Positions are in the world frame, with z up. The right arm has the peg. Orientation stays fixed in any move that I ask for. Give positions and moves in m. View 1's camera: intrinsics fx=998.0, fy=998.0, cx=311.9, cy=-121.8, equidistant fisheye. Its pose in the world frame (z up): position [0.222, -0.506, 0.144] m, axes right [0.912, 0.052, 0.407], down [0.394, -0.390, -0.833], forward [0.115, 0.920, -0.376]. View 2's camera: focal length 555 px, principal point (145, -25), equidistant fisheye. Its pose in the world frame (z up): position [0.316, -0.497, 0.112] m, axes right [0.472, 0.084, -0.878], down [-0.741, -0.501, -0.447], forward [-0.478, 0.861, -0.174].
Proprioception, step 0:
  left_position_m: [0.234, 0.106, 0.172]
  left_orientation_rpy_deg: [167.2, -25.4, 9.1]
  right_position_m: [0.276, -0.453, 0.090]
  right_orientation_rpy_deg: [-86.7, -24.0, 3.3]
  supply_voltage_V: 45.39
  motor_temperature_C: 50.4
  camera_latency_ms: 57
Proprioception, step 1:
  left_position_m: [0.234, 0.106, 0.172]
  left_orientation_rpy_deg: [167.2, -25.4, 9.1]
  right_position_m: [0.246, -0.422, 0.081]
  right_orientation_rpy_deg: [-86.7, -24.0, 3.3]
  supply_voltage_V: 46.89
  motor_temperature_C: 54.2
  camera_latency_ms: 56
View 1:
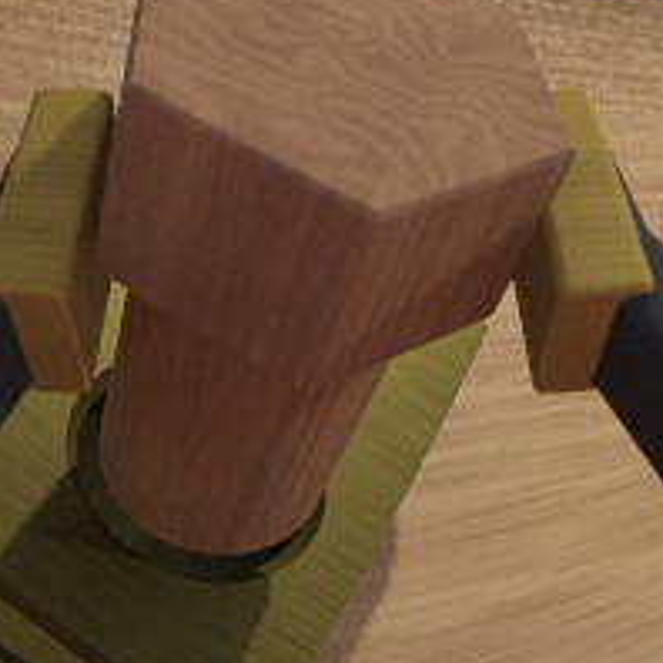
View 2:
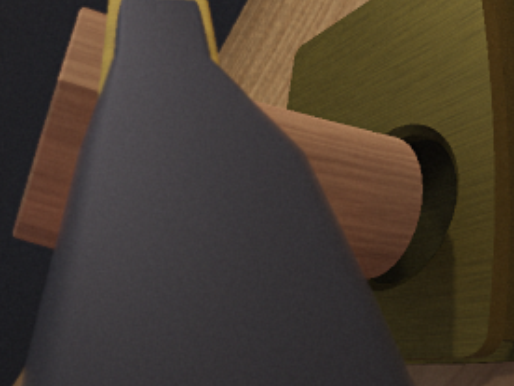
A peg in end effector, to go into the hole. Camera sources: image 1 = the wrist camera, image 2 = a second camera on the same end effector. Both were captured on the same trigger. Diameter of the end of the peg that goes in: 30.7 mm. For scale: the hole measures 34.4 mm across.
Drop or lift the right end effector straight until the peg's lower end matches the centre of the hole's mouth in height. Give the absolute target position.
[0.246, -0.422, 0.076]
